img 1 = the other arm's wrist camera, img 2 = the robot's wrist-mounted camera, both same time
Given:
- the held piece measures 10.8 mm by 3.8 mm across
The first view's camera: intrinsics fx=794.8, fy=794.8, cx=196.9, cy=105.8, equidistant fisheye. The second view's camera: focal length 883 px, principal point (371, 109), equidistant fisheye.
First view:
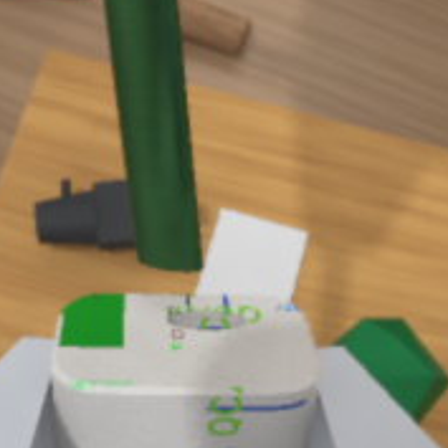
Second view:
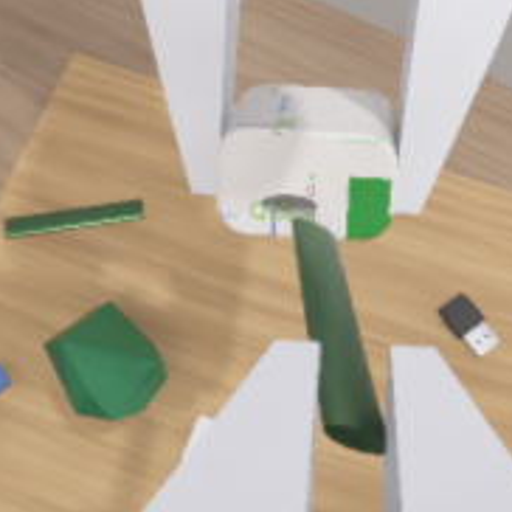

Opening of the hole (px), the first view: (206, 320)
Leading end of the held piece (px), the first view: (170, 264)
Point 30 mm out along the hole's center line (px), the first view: (218, 137)
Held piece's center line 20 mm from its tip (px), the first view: (155, 140)
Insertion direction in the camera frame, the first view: [-0.05, 0.94, 0.33]
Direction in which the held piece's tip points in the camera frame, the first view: [0.09, 0.94, 0.34]
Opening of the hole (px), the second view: (289, 205)
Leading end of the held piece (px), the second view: (313, 230)
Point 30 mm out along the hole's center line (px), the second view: (276, 270)
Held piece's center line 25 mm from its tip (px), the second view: (325, 288)
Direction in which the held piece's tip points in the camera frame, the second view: [-0.14, -0.30, 0.94]
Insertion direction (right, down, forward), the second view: [-0.01, -0.30, 0.95]
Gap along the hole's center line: 9.1 mm
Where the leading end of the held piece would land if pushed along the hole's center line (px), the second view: (315, 212)
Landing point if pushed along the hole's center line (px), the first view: (168, 314)

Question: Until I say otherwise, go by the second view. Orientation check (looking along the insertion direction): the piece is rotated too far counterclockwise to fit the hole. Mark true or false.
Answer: False

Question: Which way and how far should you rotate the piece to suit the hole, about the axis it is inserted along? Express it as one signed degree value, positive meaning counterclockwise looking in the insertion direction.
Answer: +27°

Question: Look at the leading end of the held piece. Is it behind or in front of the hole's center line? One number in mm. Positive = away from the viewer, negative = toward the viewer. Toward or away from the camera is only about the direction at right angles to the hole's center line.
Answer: 0.7

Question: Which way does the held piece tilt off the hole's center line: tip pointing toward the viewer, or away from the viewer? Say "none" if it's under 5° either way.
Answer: none

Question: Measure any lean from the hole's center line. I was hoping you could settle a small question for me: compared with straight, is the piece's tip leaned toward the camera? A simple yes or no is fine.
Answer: No

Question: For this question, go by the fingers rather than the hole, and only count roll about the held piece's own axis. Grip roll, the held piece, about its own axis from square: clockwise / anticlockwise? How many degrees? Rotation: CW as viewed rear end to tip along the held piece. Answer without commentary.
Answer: 27° clockwise
